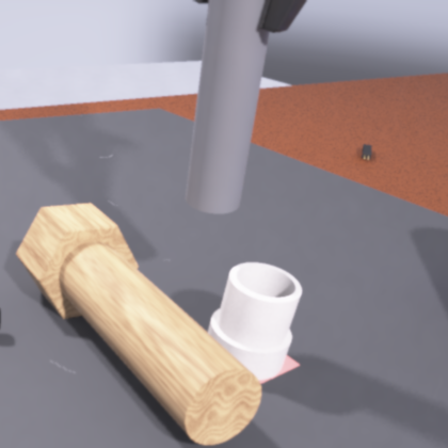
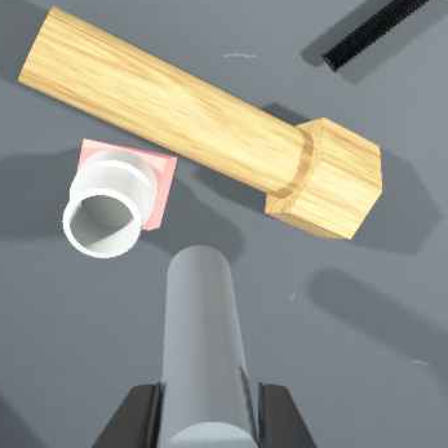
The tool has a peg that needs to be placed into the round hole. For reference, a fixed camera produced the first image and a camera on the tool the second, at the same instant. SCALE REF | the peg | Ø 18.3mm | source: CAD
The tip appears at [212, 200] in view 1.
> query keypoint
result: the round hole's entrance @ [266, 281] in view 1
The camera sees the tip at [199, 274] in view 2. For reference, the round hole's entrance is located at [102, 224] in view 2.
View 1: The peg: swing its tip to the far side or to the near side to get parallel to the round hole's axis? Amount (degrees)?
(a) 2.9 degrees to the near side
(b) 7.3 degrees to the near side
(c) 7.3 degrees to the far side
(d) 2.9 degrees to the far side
a

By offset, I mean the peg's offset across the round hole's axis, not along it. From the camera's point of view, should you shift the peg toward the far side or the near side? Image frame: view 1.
The near side

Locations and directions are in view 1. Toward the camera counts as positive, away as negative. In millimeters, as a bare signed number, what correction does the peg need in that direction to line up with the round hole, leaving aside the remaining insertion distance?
20.2

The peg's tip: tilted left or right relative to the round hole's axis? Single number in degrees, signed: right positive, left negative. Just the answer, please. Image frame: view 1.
+4.5

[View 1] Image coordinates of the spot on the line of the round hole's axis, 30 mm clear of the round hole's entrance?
[292, 193]

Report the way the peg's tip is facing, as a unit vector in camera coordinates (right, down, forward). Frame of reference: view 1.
[-0.10, 0.76, 0.64]

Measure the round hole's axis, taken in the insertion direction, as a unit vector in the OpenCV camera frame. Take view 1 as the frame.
[-0.18, 0.77, 0.61]

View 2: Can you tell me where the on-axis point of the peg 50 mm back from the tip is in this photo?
[205, 382]

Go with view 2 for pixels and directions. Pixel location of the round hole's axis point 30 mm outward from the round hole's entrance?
[82, 277]

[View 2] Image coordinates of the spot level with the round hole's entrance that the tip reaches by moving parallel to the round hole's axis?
[200, 251]

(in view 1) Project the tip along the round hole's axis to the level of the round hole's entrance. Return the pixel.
[204, 236]
